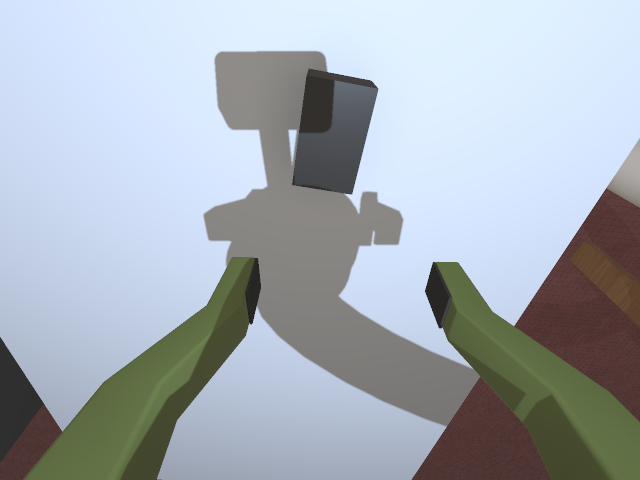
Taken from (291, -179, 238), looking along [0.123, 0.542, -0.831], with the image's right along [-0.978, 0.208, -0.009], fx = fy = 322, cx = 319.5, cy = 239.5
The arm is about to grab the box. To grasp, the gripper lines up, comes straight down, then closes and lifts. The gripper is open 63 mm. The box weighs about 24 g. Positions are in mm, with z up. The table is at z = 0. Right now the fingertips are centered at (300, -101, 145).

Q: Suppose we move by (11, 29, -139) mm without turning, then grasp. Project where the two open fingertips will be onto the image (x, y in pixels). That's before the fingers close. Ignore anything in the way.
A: (287, 190) and (367, 192)

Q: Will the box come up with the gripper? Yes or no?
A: No

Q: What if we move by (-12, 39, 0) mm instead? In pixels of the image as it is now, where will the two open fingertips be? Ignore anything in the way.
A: (313, 337) and (458, 340)

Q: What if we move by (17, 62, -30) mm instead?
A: (274, 327) and (386, 330)
